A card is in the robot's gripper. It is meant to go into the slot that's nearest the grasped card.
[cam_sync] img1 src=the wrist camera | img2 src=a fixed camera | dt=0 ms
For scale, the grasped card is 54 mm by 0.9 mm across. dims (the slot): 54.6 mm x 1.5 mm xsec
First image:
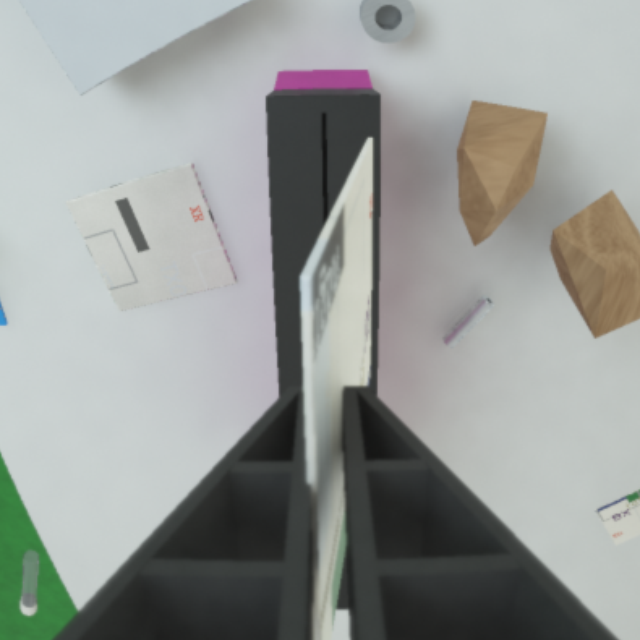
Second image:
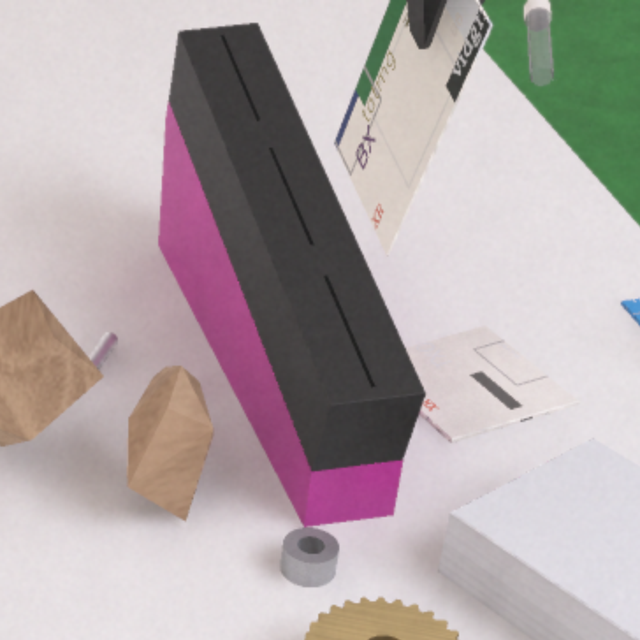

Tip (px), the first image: (369, 263)
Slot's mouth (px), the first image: (325, 201)
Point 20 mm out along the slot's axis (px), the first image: (325, 217)
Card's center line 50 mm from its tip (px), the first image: (347, 371)
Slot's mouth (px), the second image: (348, 329)
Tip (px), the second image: (360, 197)
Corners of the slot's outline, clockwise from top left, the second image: (324, 277), (328, 276), (374, 385), (370, 385)
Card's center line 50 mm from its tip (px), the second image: (413, 70)
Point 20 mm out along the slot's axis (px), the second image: (360, 289)
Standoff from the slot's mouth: 64 mm
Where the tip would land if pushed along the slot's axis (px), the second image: (323, 334)
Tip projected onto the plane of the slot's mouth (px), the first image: (355, 199)

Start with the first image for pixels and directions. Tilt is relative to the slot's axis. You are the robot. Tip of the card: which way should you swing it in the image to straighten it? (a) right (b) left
b

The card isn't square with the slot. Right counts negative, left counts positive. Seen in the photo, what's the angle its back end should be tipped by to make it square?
-7°

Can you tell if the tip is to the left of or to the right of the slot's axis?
Right

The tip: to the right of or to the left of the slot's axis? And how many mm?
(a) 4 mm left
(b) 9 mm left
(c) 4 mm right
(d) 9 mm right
d

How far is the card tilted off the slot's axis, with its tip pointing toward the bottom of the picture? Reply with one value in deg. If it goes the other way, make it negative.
0

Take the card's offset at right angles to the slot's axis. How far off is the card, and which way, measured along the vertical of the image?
1 mm toward the top

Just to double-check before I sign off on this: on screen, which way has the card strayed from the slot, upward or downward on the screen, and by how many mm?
Upward, 1 mm

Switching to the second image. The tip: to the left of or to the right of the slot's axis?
Left

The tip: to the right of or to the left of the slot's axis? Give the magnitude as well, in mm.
Left, 8 mm

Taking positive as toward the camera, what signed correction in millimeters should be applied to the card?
-5 mm

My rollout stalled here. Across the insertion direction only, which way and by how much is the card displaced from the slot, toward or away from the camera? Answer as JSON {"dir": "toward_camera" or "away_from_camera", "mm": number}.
{"dir": "toward_camera", "mm": 5}
